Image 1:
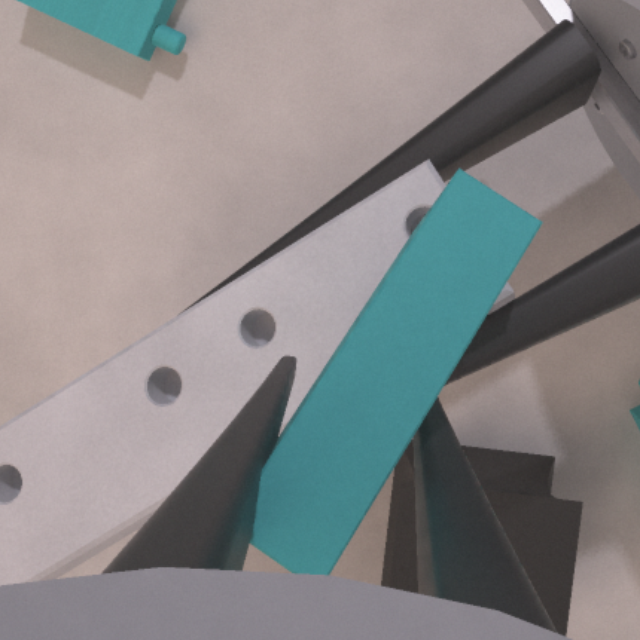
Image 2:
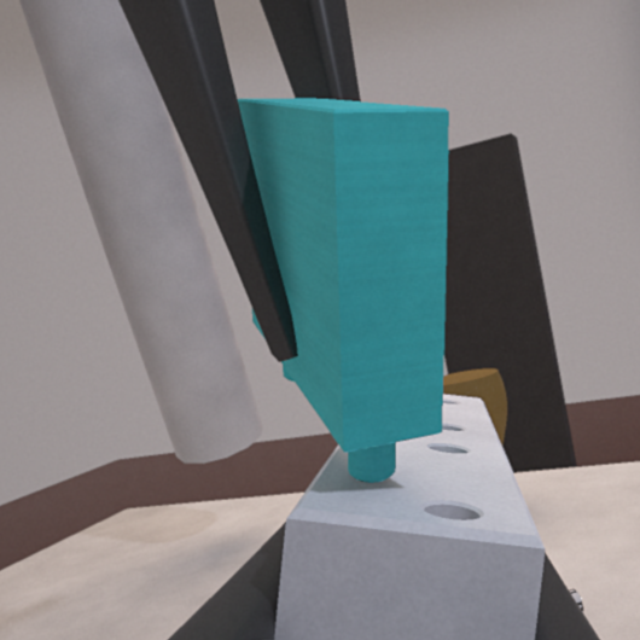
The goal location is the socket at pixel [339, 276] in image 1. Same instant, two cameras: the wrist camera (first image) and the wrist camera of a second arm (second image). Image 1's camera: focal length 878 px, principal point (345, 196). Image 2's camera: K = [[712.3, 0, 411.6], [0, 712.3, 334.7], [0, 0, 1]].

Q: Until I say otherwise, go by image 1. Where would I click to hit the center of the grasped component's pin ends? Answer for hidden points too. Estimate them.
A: (354, 388)
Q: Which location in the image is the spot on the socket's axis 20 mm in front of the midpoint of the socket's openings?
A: (318, 265)
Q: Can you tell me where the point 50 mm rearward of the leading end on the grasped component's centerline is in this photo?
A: (388, 368)
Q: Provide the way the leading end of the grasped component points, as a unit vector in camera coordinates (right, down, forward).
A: [-0.09, 0.27, 0.96]
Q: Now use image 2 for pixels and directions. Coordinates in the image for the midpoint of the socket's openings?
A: (450, 473)
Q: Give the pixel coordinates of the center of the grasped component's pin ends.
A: (331, 417)
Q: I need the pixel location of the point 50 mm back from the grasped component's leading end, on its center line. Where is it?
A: (321, 144)
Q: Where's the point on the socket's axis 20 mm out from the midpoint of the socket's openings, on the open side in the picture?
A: (462, 361)
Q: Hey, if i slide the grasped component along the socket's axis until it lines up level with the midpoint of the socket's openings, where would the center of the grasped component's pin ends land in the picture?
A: (328, 449)
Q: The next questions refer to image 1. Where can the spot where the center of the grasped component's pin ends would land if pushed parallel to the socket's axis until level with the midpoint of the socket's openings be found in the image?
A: (359, 388)
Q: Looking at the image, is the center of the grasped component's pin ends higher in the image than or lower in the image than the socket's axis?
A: lower
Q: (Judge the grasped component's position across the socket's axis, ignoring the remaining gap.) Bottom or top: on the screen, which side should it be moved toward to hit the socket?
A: top
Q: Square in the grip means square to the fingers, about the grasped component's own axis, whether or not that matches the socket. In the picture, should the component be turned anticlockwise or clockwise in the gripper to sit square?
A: anticlockwise
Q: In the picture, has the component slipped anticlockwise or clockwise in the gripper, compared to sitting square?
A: clockwise
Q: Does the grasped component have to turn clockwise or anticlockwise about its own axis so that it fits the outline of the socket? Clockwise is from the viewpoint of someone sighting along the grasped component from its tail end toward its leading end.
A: clockwise
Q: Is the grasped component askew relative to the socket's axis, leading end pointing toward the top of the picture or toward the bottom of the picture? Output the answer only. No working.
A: down
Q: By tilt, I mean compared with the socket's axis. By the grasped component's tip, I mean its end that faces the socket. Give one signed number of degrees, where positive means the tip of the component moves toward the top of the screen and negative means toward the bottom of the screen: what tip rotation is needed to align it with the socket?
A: 4
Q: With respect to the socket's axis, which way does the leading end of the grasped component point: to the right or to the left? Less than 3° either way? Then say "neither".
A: left
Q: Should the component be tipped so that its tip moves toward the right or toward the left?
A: Its tip should move toward the right.
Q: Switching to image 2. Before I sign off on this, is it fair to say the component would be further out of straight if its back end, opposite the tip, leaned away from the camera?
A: No
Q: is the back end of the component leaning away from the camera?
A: no
